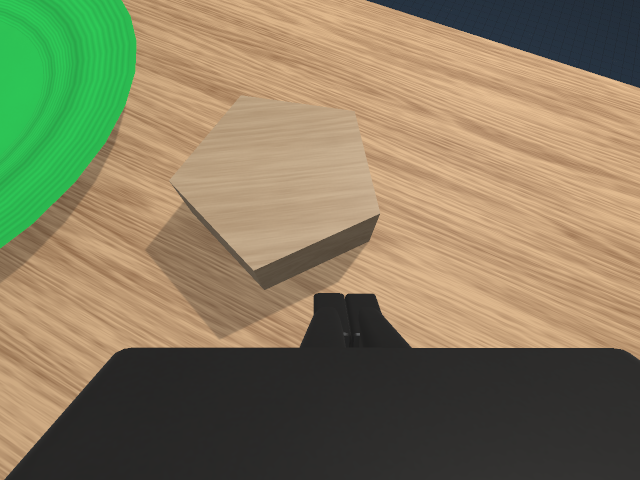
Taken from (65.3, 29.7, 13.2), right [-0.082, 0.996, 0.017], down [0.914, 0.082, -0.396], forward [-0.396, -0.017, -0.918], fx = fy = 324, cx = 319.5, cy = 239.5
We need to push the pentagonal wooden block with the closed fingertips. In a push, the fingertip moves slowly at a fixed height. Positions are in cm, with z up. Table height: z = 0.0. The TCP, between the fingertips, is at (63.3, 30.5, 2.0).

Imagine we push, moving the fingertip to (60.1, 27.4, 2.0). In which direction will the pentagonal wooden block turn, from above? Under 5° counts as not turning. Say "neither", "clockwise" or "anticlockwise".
clockwise

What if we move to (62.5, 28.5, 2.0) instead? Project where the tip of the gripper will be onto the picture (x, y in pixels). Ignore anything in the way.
(287, 288)

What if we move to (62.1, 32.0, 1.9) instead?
(387, 289)

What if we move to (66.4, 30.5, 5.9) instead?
(352, 441)
